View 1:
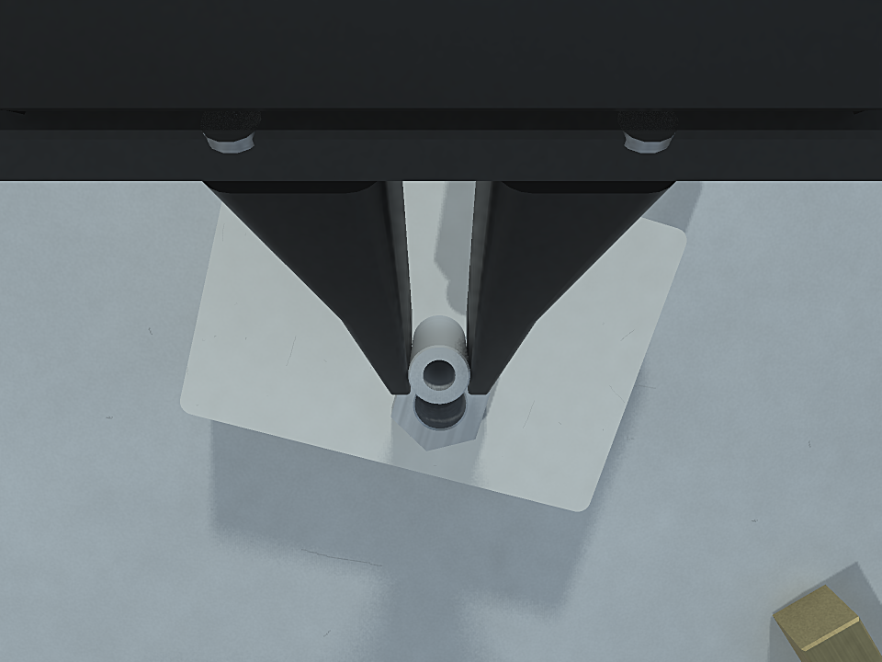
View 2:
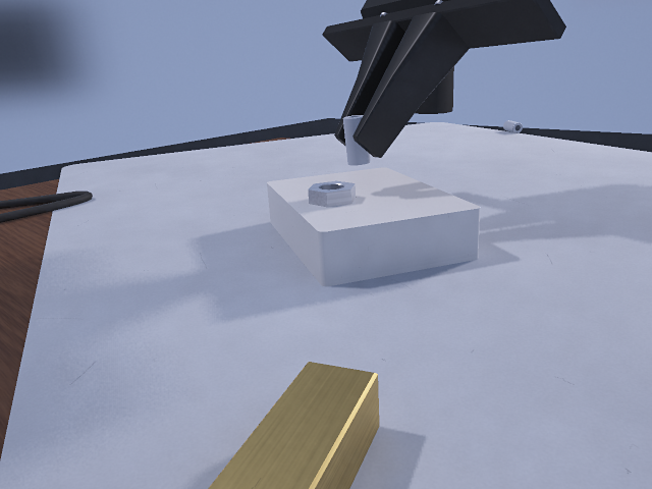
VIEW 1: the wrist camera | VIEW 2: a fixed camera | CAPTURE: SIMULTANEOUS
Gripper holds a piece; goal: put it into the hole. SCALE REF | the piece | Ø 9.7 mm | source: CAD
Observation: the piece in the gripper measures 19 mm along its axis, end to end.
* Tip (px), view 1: (439, 340)
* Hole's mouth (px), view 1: (440, 405)
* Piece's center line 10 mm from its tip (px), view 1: (439, 357)
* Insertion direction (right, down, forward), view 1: [-0.04, -0.23, 0.97]
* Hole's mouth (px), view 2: (331, 186)
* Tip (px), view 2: (359, 162)
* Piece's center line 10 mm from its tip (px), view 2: (356, 139)
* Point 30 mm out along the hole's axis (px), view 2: (327, 112)
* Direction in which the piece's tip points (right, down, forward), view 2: [0.12, 0.94, 0.32]
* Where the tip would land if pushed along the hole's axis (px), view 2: (359, 180)
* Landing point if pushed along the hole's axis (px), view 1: (437, 332)
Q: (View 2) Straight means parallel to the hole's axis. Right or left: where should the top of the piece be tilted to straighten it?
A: right
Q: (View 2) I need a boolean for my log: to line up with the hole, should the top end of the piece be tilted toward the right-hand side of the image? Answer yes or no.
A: yes
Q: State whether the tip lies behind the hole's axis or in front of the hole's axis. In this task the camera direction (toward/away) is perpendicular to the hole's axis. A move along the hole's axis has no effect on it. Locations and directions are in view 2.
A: Behind
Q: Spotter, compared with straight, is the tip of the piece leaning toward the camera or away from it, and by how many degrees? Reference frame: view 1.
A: Toward the camera, 3°
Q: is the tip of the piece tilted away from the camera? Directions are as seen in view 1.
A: no
